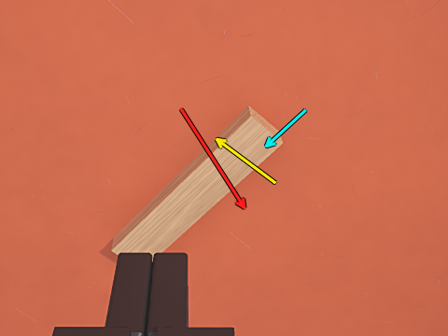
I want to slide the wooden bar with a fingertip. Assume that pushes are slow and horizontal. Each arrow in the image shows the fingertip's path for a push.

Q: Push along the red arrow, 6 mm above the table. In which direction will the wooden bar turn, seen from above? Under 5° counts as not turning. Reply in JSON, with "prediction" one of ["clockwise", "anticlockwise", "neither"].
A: {"prediction": "clockwise"}

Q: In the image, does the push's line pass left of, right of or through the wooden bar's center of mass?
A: Right of it

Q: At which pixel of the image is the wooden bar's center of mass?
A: (191, 193)

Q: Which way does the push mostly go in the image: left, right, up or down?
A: down

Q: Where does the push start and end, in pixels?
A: From (181, 109) to (244, 207)
